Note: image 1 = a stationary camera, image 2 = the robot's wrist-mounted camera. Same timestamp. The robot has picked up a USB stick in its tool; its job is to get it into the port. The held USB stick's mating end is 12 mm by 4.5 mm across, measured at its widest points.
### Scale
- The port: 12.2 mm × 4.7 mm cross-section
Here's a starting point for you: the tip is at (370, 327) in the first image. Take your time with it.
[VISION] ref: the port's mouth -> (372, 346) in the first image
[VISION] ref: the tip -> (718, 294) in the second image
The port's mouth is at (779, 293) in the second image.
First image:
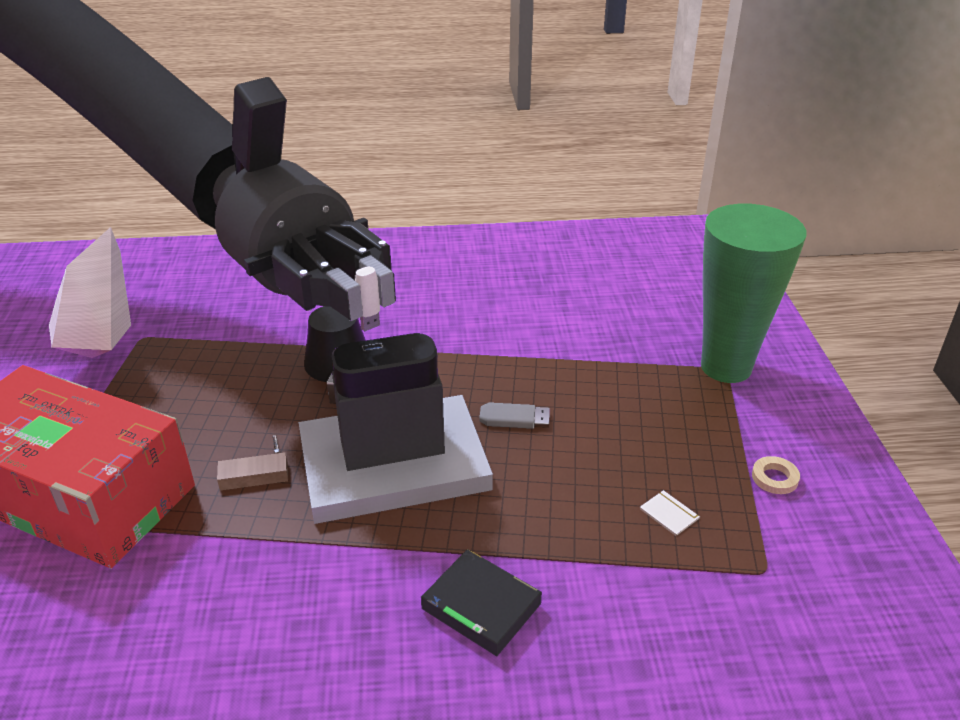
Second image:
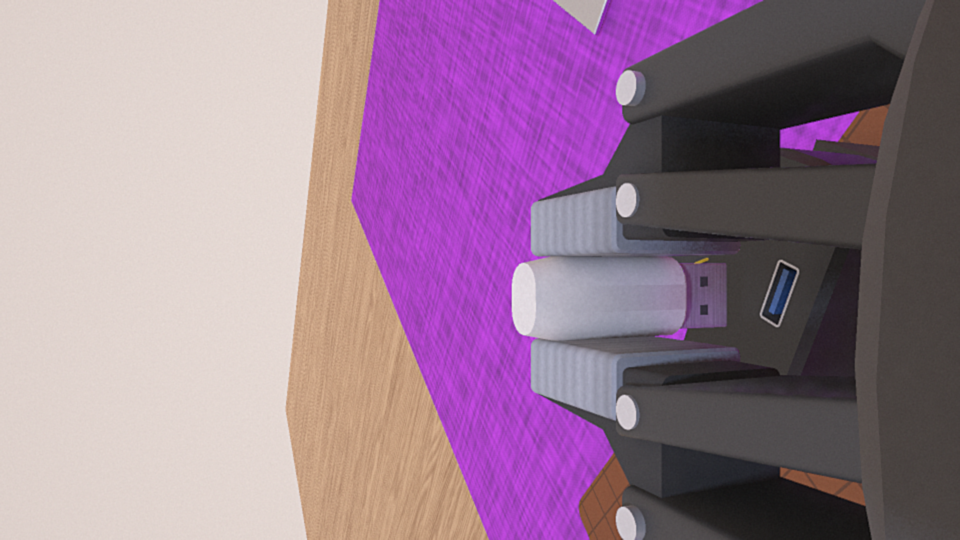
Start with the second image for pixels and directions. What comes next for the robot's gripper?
Roll the USB stick 24° clockwise, as seen from its back end. Then push it straight in.
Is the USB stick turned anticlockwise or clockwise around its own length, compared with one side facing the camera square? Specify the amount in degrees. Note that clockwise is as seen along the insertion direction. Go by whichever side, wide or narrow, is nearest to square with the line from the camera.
3° clockwise
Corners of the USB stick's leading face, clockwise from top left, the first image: (360, 328), (376, 322), (380, 325), (364, 332)
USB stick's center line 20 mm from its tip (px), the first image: (368, 301)
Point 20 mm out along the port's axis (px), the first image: (370, 321)
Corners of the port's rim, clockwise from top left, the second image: (780, 261), (798, 270), (778, 325), (761, 315)
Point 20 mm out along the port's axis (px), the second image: (701, 295)
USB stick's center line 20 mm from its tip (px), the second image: (633, 296)
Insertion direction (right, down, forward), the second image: [0.91, 0.00, 0.40]
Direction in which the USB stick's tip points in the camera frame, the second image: [0.91, 0.00, 0.40]
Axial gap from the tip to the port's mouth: 16 mm
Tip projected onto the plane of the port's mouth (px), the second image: (778, 293)
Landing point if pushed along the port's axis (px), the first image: (372, 346)
